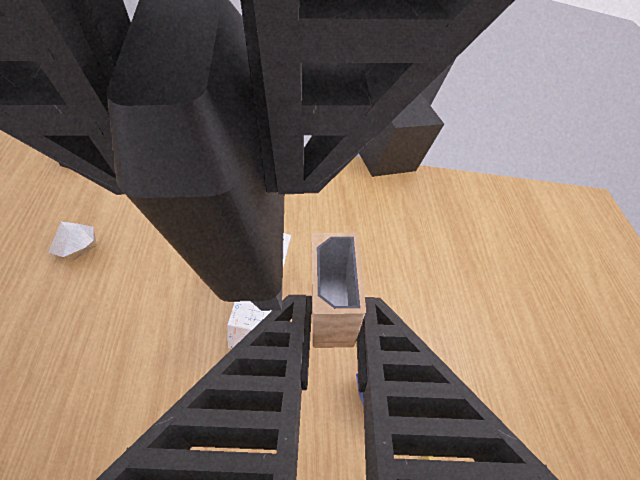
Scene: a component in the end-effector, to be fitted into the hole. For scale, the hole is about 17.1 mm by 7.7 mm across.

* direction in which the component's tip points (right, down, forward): [0.01, 0.45, 0.89]
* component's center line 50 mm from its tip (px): (182, 66)

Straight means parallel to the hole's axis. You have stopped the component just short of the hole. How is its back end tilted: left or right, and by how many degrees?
Left, 2°

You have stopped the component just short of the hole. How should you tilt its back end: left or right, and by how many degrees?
Right, 2°
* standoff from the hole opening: 1.7 mm
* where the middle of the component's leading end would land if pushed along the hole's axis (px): (267, 277)

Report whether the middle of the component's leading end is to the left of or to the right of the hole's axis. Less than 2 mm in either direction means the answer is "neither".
left
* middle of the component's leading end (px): (266, 273)

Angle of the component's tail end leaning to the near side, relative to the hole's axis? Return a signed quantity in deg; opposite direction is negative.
7

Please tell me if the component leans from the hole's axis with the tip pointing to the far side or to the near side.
far side
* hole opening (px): (337, 270)
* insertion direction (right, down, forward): [-0.02, 0.56, 0.83]
